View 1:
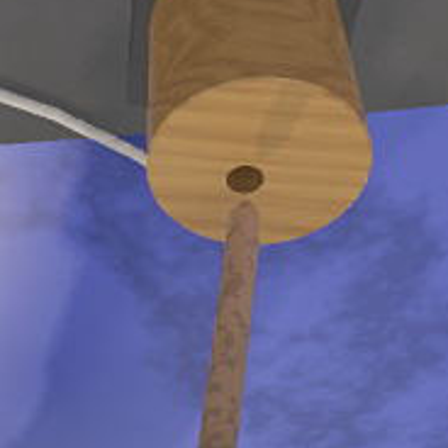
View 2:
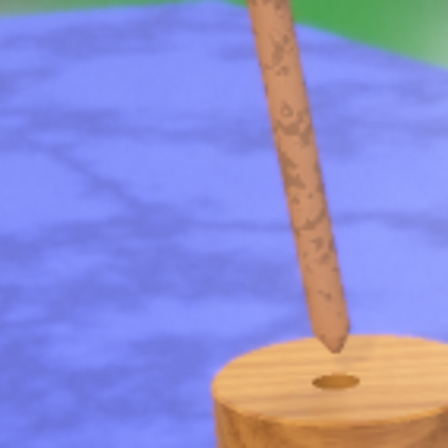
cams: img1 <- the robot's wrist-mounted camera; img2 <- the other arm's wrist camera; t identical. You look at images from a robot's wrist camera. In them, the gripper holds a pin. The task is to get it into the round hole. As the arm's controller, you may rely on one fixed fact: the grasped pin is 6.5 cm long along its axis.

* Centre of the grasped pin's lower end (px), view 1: (246, 202)
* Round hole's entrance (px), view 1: (245, 179)
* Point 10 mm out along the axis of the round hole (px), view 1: (249, 229)
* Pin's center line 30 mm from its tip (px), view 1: (226, 379)
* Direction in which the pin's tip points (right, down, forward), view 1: [0.13, -0.61, 0.78]
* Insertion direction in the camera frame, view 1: [0.00, -0.58, 0.82]
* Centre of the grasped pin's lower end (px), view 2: (336, 351)
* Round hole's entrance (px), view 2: (336, 381)
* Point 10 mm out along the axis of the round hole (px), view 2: (331, 298)
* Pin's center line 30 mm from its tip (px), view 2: (286, 94)
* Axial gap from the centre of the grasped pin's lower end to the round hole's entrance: 0.4 cm
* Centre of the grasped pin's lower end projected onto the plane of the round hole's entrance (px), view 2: (337, 384)
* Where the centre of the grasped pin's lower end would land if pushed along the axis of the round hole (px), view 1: (245, 183)
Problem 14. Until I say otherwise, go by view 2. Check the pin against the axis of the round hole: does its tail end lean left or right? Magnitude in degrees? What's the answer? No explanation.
Left, 7°
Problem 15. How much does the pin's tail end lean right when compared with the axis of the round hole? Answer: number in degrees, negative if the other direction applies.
-7
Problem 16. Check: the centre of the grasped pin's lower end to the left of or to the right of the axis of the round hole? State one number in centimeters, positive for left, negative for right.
0.0
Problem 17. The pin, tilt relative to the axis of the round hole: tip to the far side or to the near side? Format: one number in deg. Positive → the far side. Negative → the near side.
4
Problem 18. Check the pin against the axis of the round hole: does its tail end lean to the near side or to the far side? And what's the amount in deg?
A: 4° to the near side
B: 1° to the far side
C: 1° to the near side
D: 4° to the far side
A
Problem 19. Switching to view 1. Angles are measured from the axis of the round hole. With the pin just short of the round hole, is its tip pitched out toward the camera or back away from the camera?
Out toward the camera
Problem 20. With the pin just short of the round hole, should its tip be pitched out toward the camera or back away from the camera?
Back away from the camera
